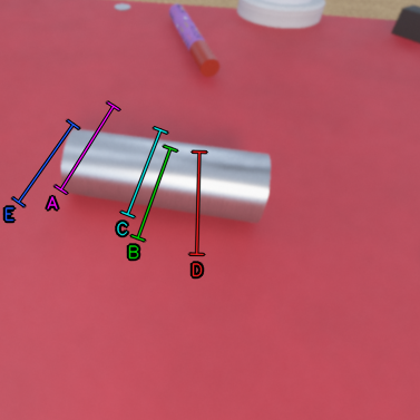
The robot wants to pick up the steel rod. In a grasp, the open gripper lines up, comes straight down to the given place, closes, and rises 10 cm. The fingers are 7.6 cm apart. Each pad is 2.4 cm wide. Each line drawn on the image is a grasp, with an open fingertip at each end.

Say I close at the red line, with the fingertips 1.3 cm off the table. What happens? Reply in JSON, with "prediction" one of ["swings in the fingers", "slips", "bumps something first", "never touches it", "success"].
{"prediction": "success"}
